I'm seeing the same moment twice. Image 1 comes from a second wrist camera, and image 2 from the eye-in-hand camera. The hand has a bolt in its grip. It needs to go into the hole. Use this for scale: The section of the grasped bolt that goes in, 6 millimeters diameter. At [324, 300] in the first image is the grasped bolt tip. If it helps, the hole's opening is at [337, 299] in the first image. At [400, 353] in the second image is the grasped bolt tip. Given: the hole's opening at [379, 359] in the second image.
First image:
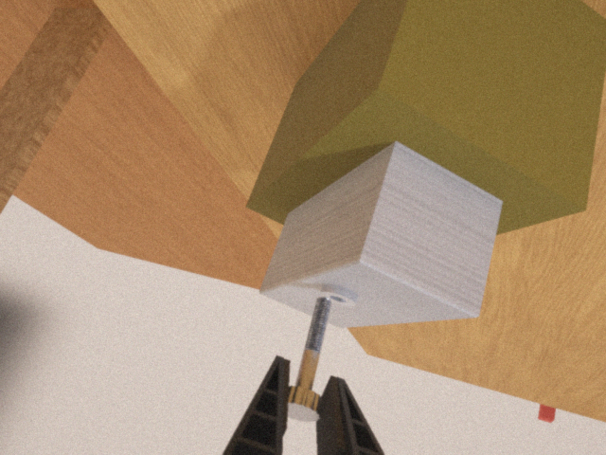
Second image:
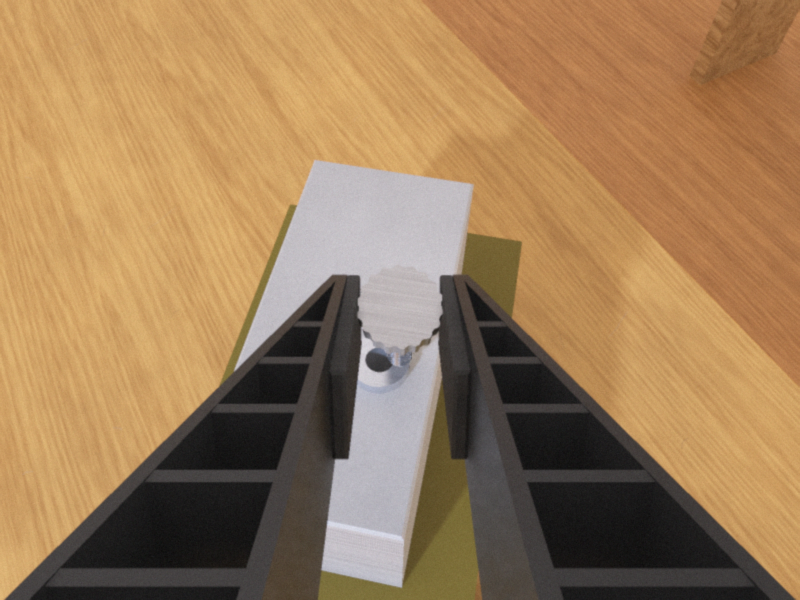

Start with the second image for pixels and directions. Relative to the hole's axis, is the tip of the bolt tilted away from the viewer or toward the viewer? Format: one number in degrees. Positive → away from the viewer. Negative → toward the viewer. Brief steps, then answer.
If it were straight, the bolt would be seen about 30° from end-on
It's seen about 11° from end-on
Its back end leans 30 - 11 = 19° toward the viewer, so its tip points away from the viewer
Answer: 19
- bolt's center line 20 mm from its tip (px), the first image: [312, 350]
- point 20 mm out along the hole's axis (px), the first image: [321, 352]
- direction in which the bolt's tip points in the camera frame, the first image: [0.23, -0.75, 0.63]
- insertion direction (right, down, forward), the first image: [0.32, -0.88, 0.34]
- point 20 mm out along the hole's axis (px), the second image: [377, 311]
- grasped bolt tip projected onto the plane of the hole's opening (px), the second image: [399, 359]
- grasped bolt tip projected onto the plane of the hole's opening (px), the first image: [326, 294]
